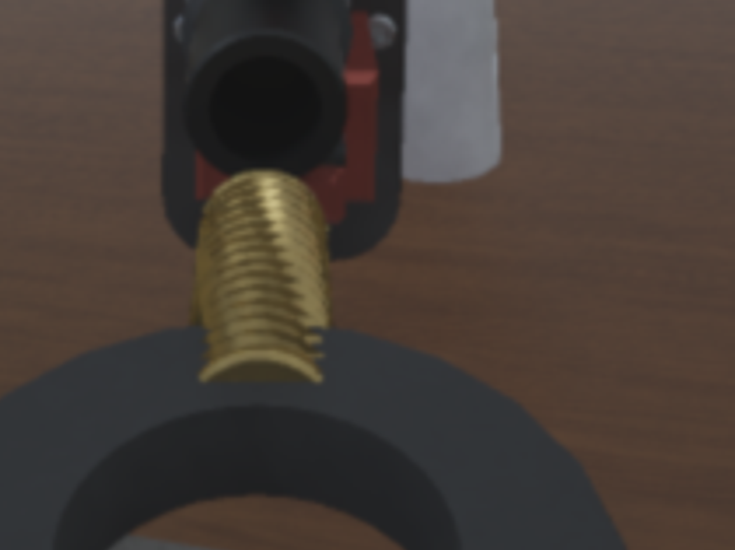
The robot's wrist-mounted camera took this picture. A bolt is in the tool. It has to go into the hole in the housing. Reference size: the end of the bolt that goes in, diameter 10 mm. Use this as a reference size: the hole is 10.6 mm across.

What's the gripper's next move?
It's lined up and straight, so slide it straight in.

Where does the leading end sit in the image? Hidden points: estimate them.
(262, 227)

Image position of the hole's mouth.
(265, 109)

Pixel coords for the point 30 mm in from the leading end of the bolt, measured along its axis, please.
(258, 515)

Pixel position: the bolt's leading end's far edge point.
(262, 283)

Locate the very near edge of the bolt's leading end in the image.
(263, 169)

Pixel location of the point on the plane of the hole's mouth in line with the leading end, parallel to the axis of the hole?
(264, 109)

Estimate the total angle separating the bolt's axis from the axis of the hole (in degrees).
0 deg
